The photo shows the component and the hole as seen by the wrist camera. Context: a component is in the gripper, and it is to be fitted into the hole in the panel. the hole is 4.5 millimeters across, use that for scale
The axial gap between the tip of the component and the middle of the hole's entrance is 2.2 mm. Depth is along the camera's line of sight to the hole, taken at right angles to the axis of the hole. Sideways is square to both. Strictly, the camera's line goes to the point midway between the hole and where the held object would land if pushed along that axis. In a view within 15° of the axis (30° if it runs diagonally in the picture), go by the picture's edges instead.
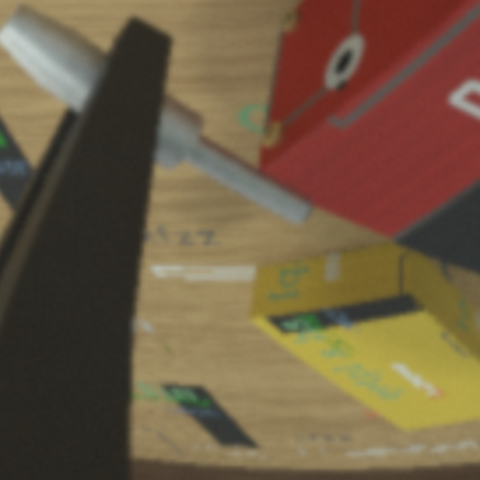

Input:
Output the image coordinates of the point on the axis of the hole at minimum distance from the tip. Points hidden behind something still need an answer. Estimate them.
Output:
(332, 55)

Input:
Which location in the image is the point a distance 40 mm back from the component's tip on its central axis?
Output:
(28, 35)

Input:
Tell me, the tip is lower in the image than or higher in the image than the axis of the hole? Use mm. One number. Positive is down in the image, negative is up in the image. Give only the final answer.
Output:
+21.4

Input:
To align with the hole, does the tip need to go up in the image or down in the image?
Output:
up

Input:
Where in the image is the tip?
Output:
(306, 212)

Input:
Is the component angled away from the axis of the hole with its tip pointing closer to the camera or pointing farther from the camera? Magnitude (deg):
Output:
closer, 1 degree

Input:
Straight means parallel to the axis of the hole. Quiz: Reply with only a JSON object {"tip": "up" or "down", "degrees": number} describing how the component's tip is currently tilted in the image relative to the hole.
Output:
{"tip": "down", "degrees": 4}

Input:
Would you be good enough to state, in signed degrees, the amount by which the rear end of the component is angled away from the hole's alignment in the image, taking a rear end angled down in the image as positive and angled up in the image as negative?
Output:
-4°

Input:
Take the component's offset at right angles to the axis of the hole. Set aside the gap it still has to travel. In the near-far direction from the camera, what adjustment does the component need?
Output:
Move it farther from the camera.

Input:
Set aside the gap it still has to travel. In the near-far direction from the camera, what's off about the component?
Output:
It's too near the camera.

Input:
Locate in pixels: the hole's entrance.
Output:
(344, 61)

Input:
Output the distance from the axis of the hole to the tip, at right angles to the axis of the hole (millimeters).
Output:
27.5 mm
